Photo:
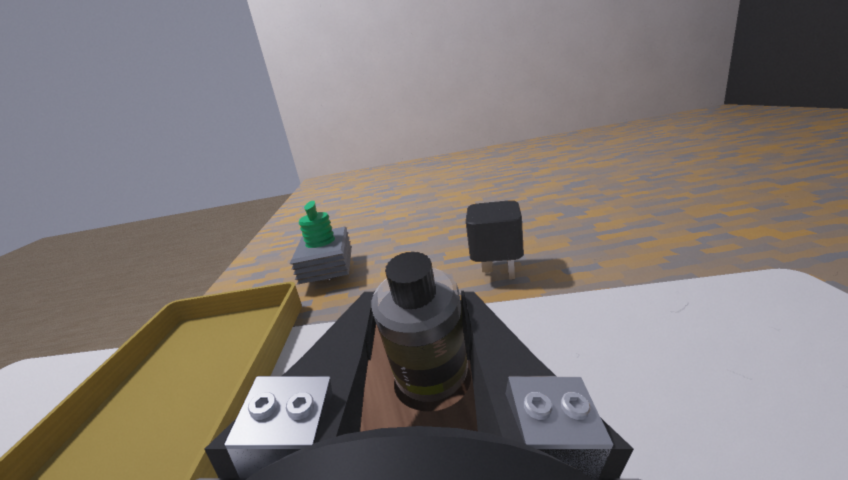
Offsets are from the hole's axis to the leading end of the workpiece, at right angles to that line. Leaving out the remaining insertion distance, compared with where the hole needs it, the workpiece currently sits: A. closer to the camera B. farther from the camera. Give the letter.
B
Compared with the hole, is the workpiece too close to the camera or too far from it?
Too far
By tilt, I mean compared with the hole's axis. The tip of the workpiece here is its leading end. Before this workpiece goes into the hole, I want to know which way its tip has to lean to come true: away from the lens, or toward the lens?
Toward the lens
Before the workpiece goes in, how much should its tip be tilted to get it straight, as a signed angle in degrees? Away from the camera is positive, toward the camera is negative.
-13°
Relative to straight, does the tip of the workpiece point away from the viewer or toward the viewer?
away
